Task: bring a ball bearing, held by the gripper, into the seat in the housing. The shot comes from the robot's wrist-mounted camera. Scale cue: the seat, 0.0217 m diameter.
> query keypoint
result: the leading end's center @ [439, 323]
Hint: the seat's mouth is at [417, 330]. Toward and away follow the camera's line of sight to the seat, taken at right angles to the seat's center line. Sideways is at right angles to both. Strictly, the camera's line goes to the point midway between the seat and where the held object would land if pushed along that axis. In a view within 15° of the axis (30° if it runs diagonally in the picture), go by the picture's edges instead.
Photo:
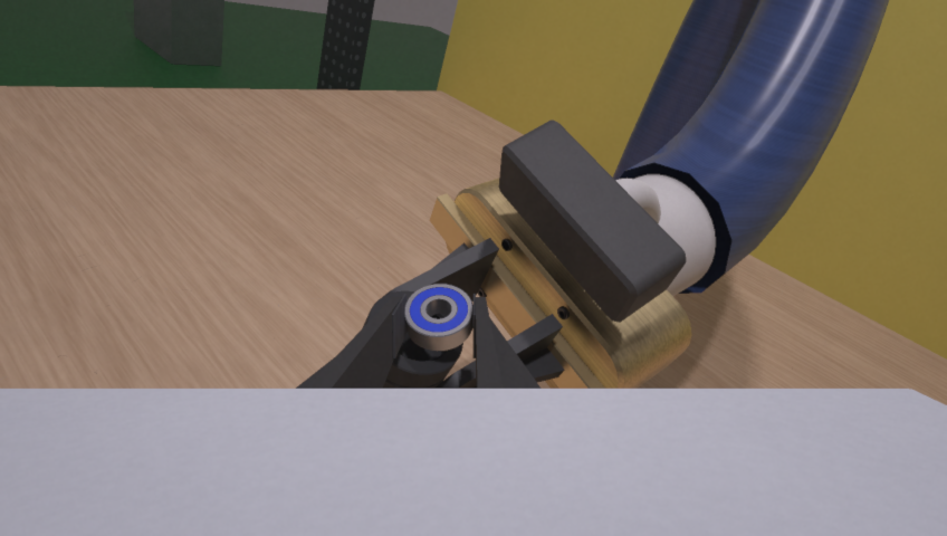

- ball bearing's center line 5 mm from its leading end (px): [439, 313]
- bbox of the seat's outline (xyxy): [383, 302, 449, 359]
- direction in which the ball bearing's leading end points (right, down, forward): [0.00, 0.69, 0.72]
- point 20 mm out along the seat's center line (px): [439, 291]
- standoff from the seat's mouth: 5.7 mm
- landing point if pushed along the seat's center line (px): [433, 333]
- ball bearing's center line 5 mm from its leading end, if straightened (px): [445, 313]
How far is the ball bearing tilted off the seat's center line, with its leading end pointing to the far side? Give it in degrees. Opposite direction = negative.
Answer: +9
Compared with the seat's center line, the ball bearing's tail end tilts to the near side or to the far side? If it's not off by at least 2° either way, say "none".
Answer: near side
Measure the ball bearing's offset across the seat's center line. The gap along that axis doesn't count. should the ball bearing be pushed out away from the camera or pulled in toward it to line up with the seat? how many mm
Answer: pulled in toward the camera, 2.2 mm
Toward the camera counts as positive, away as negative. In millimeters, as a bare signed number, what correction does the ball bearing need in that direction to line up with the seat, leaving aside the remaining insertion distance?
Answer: 2.2
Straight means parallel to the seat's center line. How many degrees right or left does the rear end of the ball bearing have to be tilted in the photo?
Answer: 21° right.
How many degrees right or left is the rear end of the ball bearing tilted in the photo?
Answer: 21° left.
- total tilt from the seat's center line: 23°
